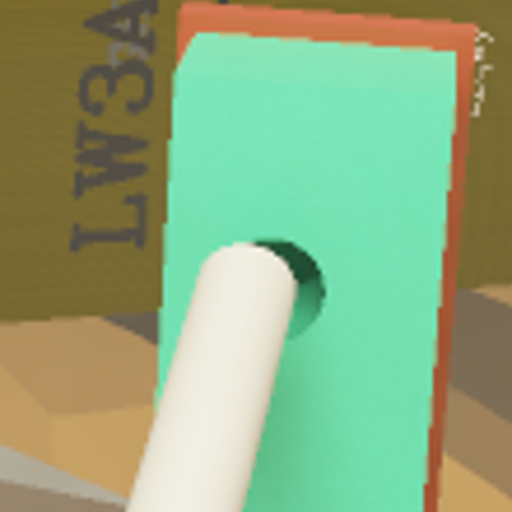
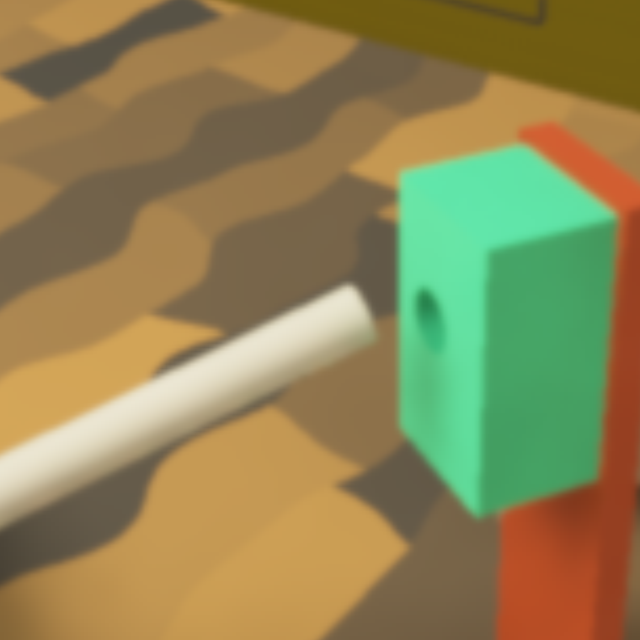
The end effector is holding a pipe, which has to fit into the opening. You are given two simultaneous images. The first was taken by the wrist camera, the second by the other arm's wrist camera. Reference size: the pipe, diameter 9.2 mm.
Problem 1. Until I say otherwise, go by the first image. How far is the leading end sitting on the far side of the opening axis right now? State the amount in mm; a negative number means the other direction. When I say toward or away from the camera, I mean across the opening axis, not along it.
-3

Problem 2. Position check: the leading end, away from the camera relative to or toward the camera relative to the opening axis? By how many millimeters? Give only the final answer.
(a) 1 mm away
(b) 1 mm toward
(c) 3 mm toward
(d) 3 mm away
c
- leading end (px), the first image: (247, 286)
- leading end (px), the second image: (362, 312)
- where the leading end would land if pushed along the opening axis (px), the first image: (255, 255)
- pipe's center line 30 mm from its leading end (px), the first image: (193, 479)
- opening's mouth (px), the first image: (270, 290)

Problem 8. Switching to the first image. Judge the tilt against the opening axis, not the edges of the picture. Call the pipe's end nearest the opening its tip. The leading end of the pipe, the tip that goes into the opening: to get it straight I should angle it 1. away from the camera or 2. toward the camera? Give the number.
1

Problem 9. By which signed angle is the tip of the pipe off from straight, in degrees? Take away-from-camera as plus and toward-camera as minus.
-17°
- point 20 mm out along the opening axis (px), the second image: (310, 352)
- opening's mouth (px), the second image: (430, 320)
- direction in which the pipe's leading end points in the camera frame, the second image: [0.89, -0.44, 0.15]
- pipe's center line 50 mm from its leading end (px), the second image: (58, 463)
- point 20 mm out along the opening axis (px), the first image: (255, 353)
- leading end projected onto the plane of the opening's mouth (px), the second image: (425, 296)
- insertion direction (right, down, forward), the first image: [0.00, -0.23, 0.97]
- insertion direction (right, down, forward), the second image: [0.90, -0.23, 0.36]
